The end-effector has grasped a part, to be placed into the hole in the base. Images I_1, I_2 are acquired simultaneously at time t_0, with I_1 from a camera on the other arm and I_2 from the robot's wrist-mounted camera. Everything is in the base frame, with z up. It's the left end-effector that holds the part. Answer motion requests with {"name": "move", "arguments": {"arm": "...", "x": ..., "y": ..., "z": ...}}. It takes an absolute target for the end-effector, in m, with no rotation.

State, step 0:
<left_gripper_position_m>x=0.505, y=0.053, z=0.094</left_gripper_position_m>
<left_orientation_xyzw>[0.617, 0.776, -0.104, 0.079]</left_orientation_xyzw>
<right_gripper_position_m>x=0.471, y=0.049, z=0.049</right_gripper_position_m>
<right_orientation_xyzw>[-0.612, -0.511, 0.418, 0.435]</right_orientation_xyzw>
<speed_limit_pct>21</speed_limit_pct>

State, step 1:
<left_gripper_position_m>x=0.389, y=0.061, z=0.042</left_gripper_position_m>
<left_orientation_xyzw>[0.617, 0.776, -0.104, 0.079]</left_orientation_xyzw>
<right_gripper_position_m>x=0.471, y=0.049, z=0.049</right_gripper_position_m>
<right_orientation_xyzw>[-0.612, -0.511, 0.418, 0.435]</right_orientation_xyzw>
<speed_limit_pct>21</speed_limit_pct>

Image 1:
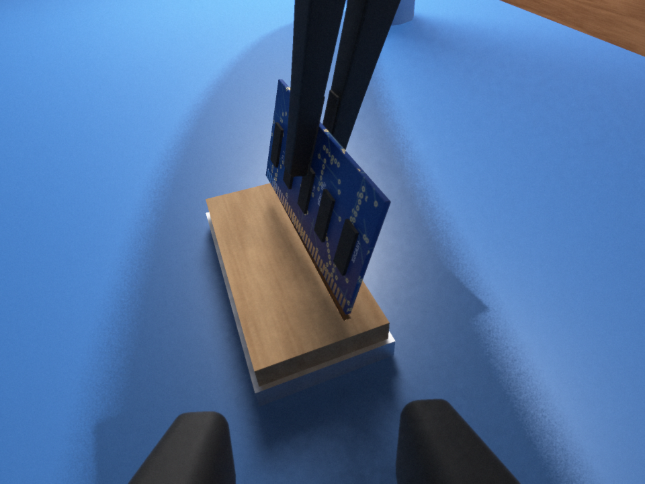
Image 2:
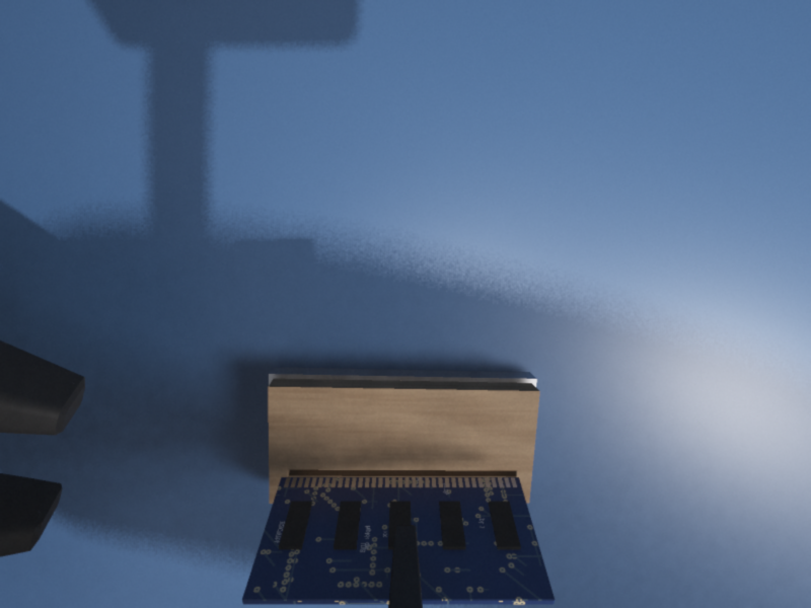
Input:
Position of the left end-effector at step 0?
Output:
x=0.505, y=0.053, z=0.094
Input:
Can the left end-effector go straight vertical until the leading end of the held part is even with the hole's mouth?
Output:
{"name": "move", "arguments": {"arm": "left", "x": 0.389, "y": 0.061, "z": 0.036}}
